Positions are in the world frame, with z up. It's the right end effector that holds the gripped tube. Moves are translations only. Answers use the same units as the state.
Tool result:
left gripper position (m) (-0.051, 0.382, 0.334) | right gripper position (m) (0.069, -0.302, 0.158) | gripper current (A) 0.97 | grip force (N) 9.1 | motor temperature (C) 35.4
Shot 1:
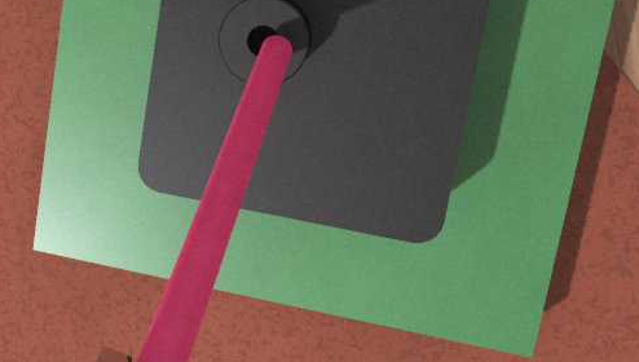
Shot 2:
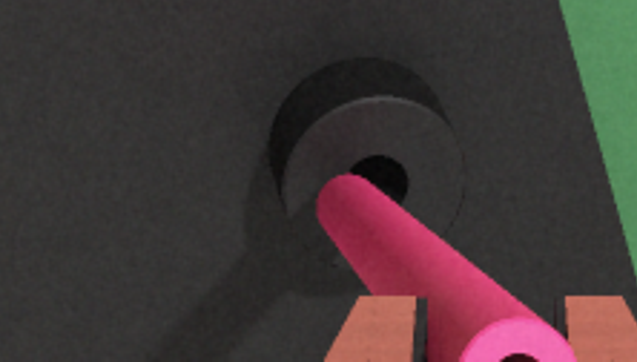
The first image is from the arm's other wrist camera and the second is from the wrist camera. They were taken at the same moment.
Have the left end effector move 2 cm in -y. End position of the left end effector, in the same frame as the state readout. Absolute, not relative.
(-0.051, 0.362, 0.334)
